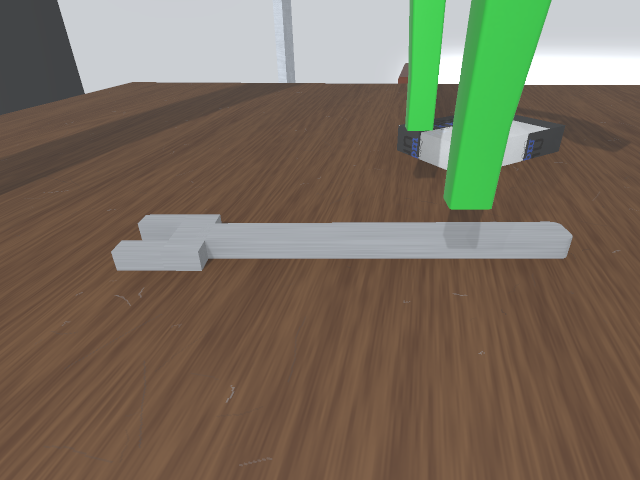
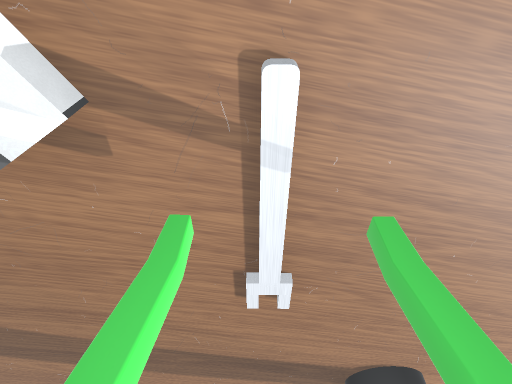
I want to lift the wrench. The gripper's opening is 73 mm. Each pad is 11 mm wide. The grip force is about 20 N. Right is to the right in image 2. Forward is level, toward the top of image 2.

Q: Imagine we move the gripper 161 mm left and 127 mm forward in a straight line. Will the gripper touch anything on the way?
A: No.
